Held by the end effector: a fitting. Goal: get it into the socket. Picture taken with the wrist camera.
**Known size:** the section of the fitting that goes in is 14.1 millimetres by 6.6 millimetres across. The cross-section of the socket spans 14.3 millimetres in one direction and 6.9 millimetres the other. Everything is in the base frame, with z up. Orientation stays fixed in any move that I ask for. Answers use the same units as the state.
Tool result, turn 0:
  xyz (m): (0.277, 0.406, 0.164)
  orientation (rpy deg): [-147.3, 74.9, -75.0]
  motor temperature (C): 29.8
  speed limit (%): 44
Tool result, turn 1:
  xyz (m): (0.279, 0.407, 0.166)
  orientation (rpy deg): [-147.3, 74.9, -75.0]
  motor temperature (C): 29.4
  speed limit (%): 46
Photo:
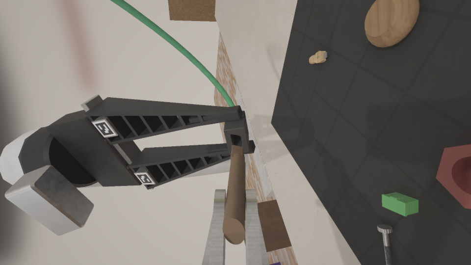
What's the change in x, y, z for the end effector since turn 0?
(0.002, 0.001, 0.002)

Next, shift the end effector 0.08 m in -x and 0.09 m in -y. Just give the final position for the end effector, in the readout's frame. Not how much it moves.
(0.199, 0.317, 0.166)
